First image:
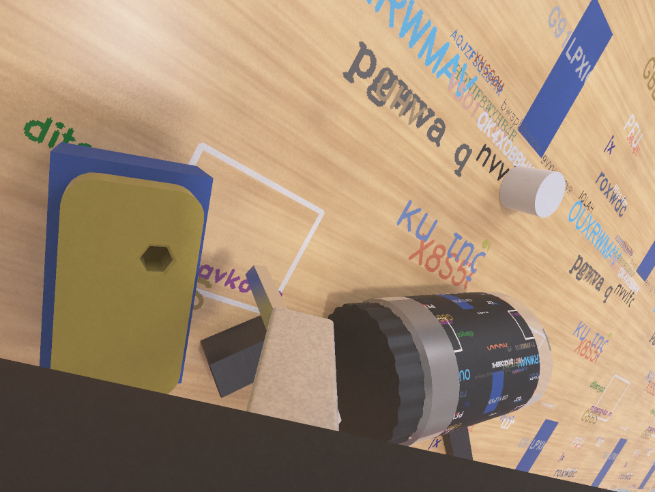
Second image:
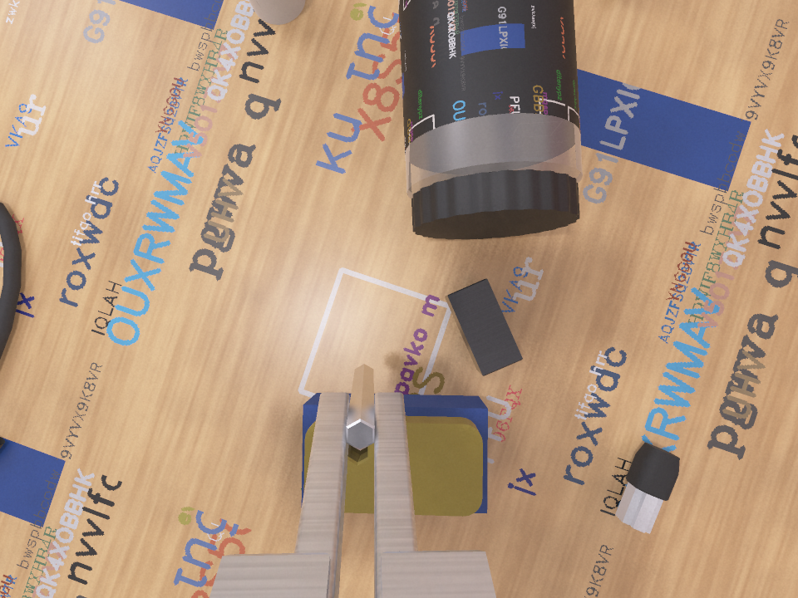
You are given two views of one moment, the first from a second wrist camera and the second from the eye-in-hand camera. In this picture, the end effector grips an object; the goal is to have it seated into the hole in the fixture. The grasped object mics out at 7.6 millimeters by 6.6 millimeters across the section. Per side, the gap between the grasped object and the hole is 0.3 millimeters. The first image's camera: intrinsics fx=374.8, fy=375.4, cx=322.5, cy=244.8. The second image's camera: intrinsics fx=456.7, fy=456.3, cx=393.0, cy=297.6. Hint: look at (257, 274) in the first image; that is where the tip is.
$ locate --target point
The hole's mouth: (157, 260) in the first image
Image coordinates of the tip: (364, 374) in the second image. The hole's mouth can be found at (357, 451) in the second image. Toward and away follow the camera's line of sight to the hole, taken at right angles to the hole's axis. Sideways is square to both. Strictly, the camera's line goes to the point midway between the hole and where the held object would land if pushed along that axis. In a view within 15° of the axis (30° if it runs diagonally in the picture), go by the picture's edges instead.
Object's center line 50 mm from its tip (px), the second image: (360, 425)
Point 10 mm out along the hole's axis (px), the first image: (161, 274)
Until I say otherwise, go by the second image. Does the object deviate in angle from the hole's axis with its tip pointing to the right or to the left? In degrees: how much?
Left, 5.3°
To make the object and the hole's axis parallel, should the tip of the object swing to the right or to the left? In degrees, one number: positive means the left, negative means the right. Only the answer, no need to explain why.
-5.3
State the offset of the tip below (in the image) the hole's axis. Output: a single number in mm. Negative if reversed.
-28
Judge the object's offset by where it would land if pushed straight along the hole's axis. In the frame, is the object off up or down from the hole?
up
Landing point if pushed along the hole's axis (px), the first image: (254, 271)
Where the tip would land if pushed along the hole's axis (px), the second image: (364, 373)
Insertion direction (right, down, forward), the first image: [-0.47, -0.32, 0.82]
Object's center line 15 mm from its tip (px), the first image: (268, 300)
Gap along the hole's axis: 2 mm
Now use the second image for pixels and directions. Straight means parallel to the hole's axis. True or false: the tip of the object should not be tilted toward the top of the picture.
True
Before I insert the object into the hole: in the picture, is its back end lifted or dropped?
Dropped
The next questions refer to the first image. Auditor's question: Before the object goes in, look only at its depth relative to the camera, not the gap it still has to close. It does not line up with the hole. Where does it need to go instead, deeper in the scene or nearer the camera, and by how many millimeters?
Nearer the camera, 18 mm
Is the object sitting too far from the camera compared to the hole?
Yes
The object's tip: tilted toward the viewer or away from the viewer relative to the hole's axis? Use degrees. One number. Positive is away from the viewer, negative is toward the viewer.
-0.7
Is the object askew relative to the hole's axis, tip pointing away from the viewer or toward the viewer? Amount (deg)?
Toward, 0.7°
